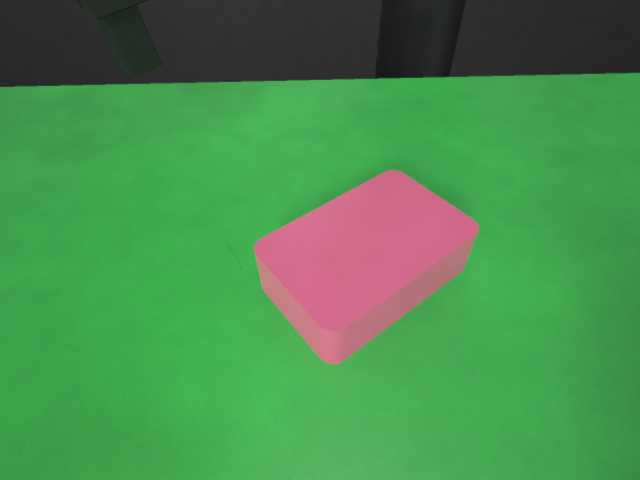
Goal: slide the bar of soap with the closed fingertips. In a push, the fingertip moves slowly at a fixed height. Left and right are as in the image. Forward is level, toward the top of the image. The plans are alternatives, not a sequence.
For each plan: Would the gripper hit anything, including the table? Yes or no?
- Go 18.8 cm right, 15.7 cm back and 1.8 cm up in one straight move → No
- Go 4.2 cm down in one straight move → Yes
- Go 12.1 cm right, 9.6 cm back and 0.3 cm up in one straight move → No
